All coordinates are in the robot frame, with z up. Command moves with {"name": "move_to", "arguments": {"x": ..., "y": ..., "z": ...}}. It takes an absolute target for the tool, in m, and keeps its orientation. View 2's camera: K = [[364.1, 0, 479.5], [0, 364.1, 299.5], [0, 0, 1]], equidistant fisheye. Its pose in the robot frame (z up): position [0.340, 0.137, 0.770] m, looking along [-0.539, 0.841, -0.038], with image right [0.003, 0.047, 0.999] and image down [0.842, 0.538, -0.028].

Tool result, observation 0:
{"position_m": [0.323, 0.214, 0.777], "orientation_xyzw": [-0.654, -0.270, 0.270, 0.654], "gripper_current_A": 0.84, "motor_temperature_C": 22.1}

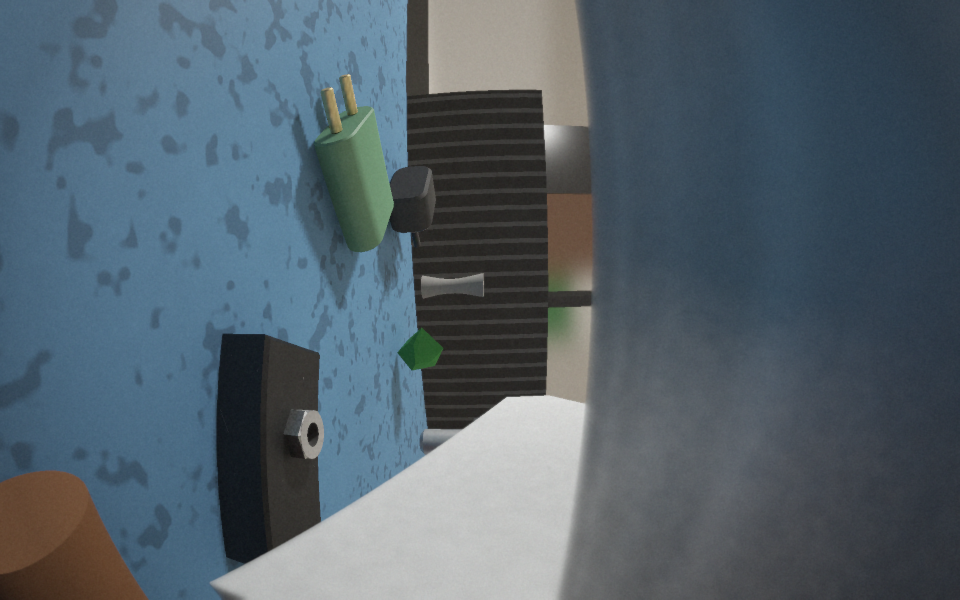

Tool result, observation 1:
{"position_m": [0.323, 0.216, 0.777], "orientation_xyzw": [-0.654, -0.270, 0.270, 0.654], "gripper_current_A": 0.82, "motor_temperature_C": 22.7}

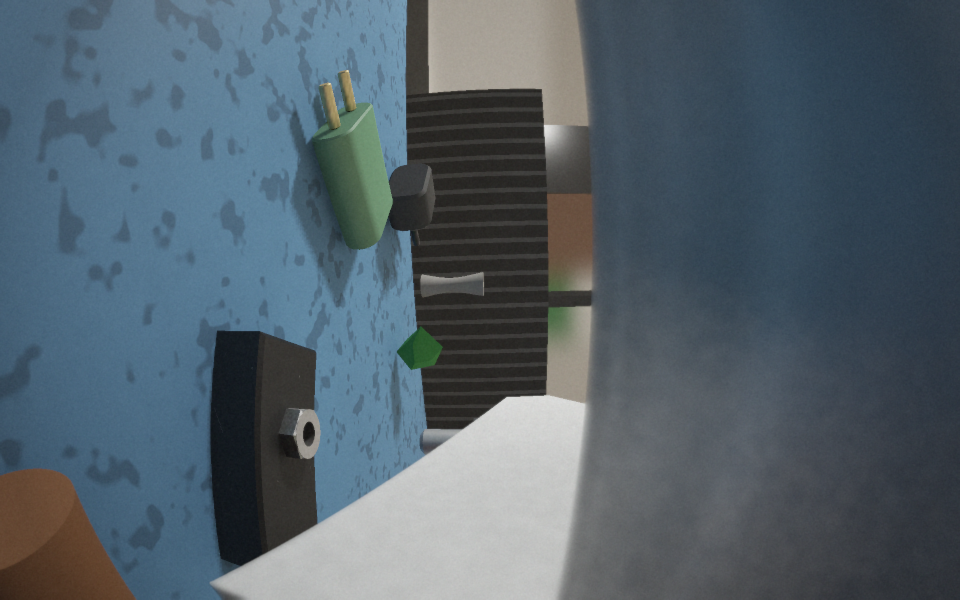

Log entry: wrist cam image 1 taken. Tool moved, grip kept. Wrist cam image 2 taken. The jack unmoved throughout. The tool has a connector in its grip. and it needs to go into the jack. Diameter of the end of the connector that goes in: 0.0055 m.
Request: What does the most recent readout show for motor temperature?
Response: 22.7 C
